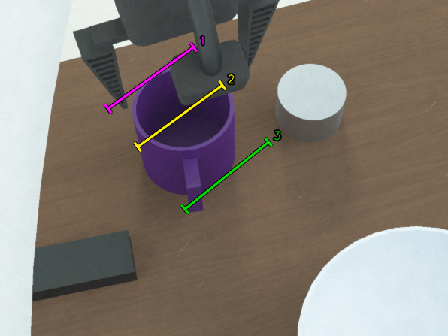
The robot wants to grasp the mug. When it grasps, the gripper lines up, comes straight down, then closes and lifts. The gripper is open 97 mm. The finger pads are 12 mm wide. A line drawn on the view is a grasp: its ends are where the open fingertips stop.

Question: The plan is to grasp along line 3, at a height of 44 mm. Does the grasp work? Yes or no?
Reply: Yes
